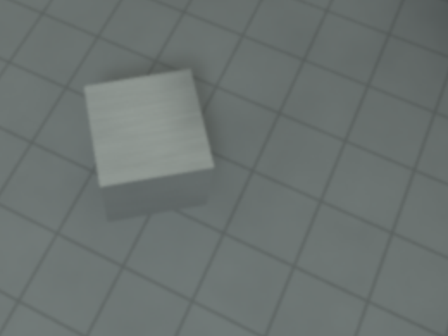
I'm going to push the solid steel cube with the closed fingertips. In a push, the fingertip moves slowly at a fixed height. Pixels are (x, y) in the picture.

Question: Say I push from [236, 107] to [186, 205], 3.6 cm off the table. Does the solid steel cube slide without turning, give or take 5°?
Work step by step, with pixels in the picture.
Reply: In the picture, it goes mostly down.
The center of mass is at [147, 147]. Projected to the push's height, it's at [147, 140].
The push's line passes right of the center of mass.
Pushing down, right of the center of mass, turns it clockwise.
Answer: No.
